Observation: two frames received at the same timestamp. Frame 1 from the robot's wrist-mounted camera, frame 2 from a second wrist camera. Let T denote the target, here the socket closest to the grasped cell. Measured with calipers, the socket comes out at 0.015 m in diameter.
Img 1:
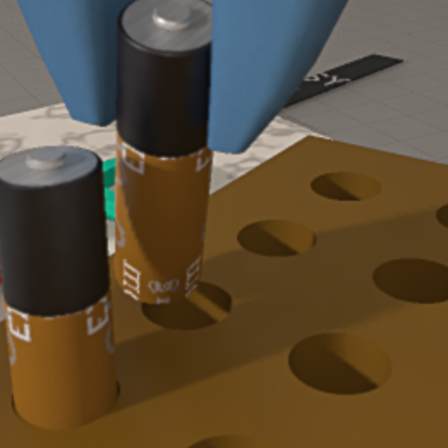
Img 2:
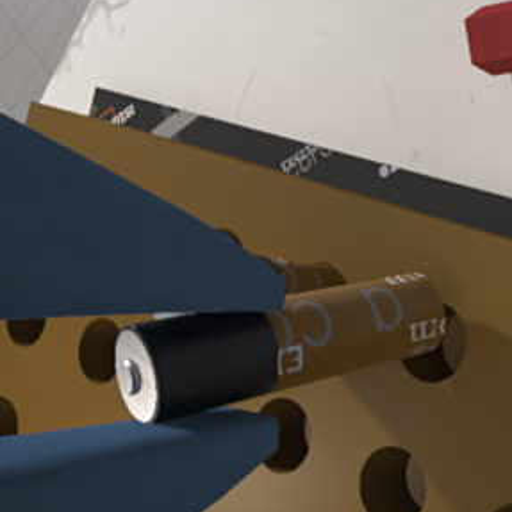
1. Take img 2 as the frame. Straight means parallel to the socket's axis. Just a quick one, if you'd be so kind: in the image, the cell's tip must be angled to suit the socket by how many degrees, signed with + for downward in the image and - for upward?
+13°
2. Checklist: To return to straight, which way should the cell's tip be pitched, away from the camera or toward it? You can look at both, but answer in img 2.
The tip should be pitched 18° away from the camera.
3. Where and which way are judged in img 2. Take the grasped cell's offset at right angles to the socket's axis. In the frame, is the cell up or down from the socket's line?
It's up from the line in the frame.
